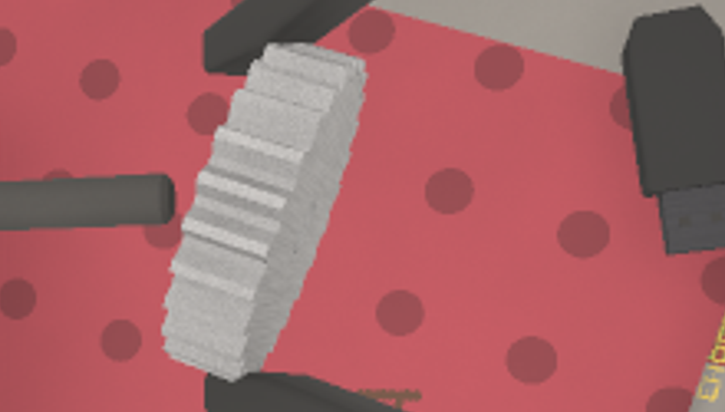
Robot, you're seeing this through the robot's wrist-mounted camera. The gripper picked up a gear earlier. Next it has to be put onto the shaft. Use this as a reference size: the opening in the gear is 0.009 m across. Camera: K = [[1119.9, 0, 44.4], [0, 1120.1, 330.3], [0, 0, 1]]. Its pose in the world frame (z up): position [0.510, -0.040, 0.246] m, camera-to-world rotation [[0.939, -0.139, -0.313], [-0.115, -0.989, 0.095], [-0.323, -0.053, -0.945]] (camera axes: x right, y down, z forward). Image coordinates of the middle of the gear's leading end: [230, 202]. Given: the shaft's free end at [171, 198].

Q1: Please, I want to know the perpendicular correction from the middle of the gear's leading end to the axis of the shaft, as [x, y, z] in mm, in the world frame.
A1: [0.1, 1.1, -0.2]

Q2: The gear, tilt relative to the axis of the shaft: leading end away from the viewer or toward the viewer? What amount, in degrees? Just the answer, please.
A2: 3° away

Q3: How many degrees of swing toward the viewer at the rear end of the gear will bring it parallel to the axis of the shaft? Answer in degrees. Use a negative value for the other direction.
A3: -3

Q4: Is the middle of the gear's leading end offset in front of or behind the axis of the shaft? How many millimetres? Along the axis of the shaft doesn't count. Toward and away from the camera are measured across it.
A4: Hard to tell from this view: probably between 4.0 mm in front and 7.0 mm behind. I'd look again from closer, or from another side.

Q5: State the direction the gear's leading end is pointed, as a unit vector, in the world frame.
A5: [-0.88, 0.48, 0.01]

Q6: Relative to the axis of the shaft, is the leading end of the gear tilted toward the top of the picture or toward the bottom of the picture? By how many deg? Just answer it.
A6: 21° up

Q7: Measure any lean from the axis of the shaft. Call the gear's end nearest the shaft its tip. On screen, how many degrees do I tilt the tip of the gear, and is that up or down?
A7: 21°, down

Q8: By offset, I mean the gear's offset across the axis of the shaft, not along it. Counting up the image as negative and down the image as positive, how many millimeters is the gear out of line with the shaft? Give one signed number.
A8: +1.0 mm

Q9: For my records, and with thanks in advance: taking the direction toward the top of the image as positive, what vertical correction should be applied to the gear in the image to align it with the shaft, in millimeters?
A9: +1.0 mm
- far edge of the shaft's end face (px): [175, 198]
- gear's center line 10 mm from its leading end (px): [289, 222]
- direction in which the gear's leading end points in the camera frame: [-0.88, -0.35, 0.31]
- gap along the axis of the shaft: 9.6 mm
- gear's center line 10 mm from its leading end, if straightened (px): [293, 199]
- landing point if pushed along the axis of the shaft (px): [171, 204]
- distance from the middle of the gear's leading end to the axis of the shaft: 1.1 mm
